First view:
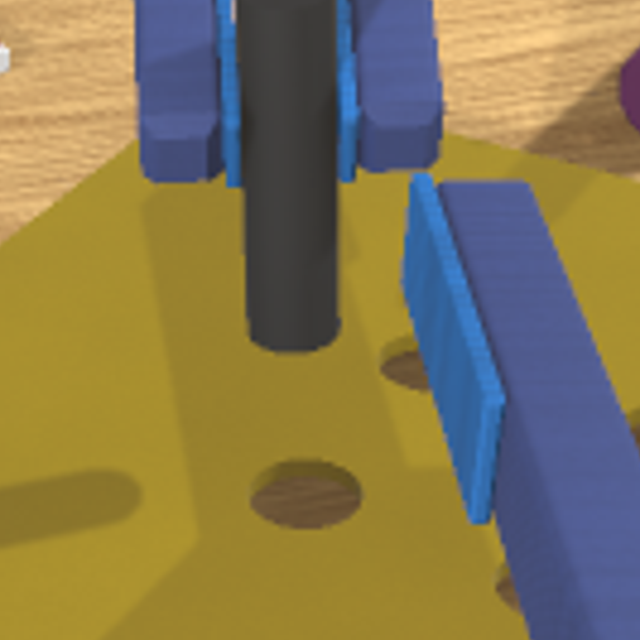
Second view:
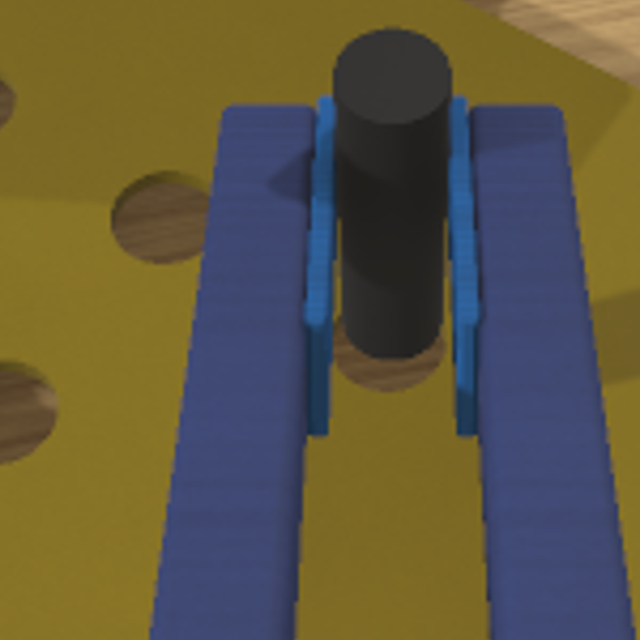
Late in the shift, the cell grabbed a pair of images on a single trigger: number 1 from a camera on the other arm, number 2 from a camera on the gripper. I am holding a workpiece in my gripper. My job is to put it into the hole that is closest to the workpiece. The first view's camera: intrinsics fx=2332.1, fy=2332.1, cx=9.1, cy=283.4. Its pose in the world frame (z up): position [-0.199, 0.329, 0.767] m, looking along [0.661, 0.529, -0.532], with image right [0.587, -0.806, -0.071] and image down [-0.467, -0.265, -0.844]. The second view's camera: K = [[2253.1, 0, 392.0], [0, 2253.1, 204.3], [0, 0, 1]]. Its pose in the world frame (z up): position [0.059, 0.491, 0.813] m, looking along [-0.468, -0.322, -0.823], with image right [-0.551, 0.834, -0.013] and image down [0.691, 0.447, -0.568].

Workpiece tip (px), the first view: (293, 329)
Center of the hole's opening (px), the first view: (305, 493)
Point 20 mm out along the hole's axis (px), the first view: (304, 328)
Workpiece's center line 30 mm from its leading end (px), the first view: (286, 57)
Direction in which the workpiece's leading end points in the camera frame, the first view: [0.08, 0.85, 0.51]
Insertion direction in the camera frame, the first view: [0.07, 0.84, 0.53]
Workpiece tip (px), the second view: (392, 316)
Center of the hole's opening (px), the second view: (387, 340)
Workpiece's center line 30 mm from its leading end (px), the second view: (392, 127)
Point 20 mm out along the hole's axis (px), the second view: (384, 227)
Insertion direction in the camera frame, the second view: [0.01, 0.57, 0.82]
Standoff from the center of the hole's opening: 15 mm
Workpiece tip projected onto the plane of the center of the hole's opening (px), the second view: (394, 400)
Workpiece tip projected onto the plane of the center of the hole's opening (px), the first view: (294, 453)
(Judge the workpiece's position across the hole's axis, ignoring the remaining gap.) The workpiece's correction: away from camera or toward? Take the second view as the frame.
Away from the camera.
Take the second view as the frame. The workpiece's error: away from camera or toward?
Toward the camera.
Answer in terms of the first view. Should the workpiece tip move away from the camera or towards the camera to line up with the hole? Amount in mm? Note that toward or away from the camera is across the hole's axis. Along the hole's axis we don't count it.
Towards, 7 mm
